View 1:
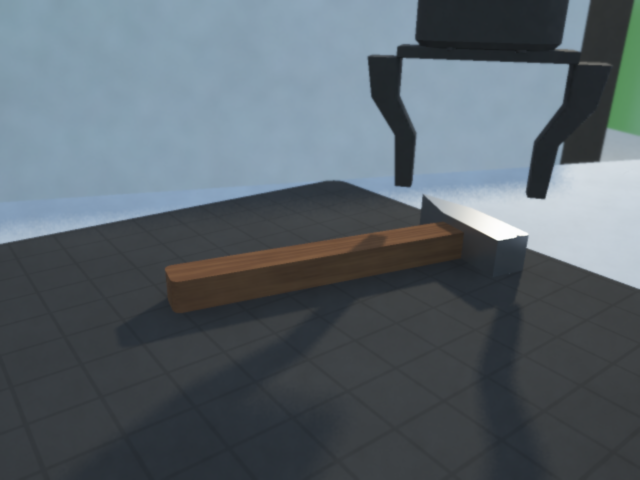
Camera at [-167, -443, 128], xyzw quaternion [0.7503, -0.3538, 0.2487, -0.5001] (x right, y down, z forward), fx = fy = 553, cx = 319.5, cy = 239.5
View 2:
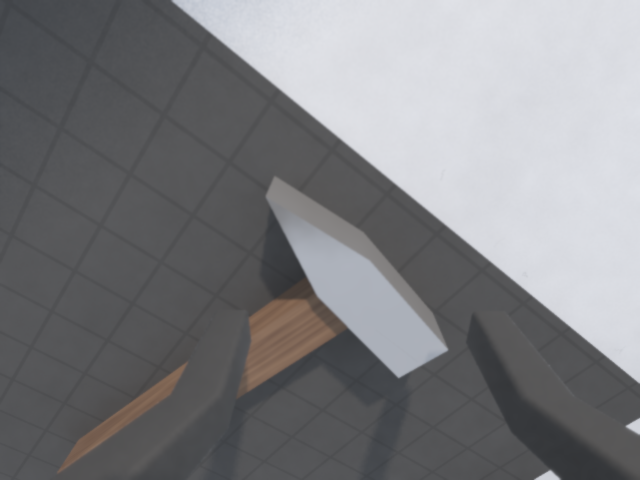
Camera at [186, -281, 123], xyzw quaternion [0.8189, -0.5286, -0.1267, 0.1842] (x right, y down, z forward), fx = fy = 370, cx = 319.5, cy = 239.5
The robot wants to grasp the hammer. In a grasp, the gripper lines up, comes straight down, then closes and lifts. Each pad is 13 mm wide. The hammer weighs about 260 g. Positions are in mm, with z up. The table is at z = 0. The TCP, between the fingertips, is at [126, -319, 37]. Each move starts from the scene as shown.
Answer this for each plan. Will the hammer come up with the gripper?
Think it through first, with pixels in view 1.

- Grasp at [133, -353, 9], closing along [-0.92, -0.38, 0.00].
Open fingertips: [526, 267] and [520, 226]
Their height above the table: 9 mm
Way in: clear.
The fingers overlap it by 12 mm from their tips.
They only catch its edge, so the first finger pushes it aside.
Answer: No

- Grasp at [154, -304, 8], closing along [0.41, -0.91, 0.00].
Open fingertips: [409, 212] and [511, 223]
Their height above the table: 8 mm
Way in: clear.
The fingers overlap it by 13 mm from their tips.
Width at the pads: 10 mm
Once gripped, the pads press on it about 15° from head-on.
Weight: about 260 g
Center of mass: [455, 237], 44 mm horizontally from the middle of where it's gripped
The pads can hold that.
Answer: Yes

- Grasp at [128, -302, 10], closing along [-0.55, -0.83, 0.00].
Open fingertips: [414, 208] and [466, 244]
Their height above the table: 10 mm
Way in: a finger hits the hammer at [486, 231].
Answer: No
